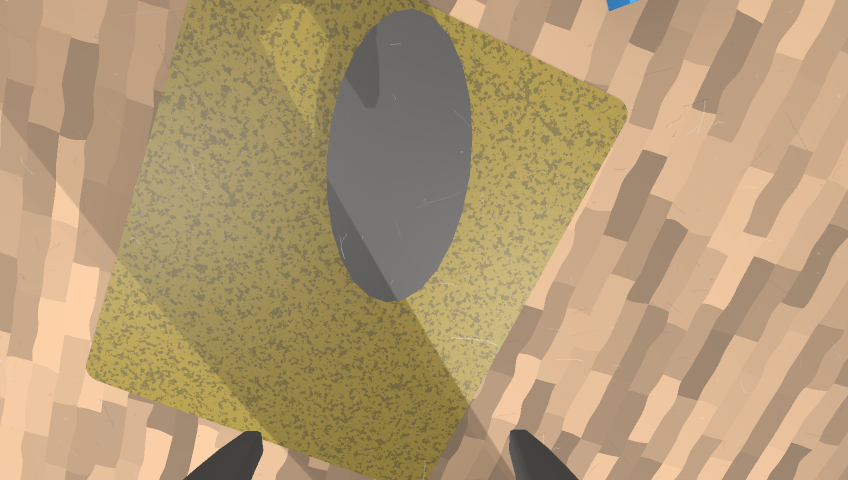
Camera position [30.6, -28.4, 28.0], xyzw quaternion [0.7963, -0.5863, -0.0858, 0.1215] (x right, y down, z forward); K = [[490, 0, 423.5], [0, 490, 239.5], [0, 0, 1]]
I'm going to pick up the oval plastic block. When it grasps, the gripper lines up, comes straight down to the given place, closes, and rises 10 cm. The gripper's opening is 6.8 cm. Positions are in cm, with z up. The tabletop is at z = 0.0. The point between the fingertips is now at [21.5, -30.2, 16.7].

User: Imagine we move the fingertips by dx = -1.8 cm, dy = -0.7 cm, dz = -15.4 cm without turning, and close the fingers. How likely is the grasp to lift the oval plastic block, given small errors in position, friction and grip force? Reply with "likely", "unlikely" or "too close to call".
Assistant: unlikely
